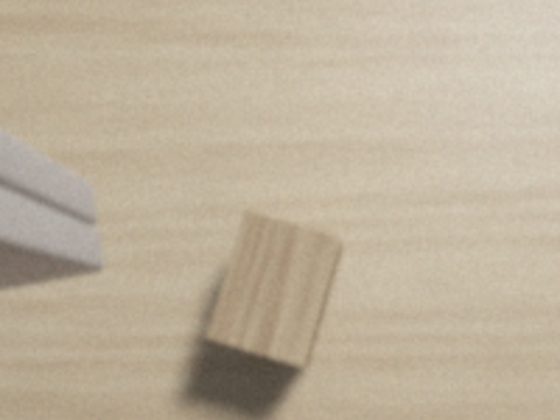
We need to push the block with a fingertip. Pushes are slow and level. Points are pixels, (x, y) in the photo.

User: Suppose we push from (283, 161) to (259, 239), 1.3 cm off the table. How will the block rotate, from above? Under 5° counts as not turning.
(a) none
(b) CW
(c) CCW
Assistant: c
